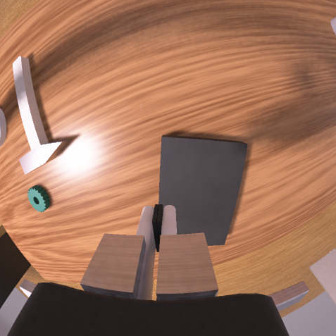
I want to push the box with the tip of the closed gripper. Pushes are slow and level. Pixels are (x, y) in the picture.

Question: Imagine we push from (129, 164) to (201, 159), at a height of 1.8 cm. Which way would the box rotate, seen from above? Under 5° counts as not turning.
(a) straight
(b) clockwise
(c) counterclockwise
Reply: b
